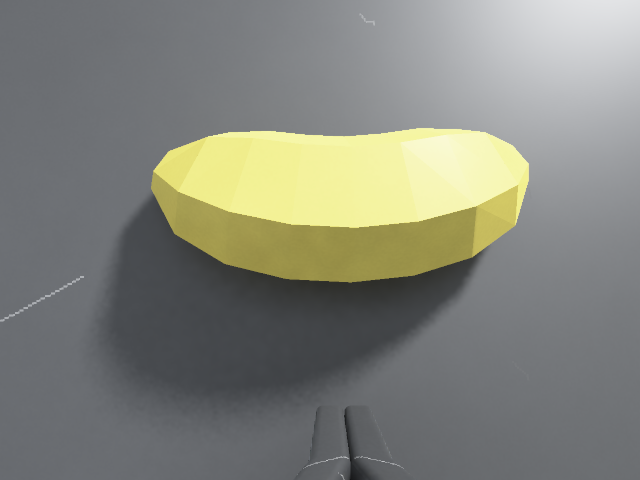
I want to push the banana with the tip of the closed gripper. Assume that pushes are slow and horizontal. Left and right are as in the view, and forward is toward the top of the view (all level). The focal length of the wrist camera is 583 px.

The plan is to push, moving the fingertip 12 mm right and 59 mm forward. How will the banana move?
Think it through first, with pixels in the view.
The push goes from (342, 454) to (389, 192).
In the view, it goes mostly up.
The center of mass is at (346, 197).
The push's line passes right of the center of mass.
Pushing up, right of the center of mass, turns it counterclockwise.
Answer: It slides, and turns counterclockwise by about 30° (seen from above).
